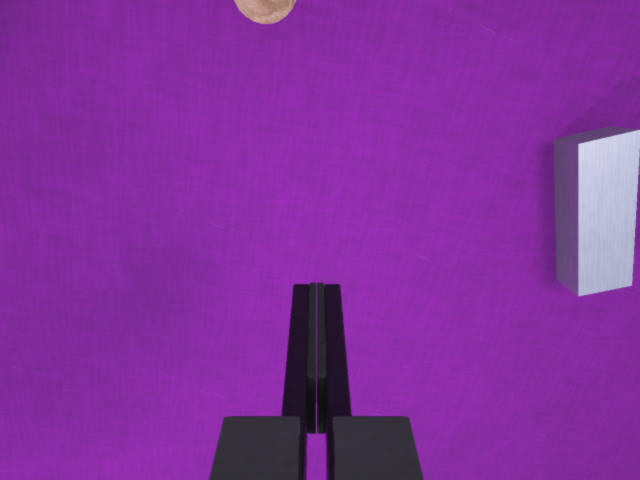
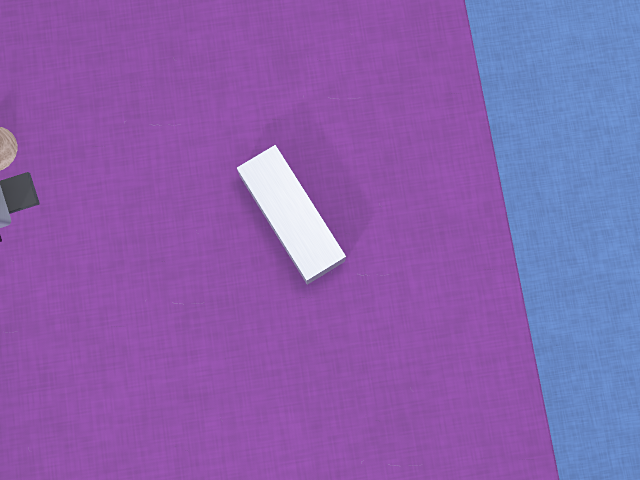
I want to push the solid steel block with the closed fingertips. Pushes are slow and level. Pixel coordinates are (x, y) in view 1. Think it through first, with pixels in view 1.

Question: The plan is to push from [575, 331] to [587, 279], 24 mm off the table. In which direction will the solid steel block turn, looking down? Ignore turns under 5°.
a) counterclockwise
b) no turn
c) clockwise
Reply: Center of mass: [593, 213]
The line of the push goes through the center of mass.
That leaves almost no lever to turn it.
Answer: b
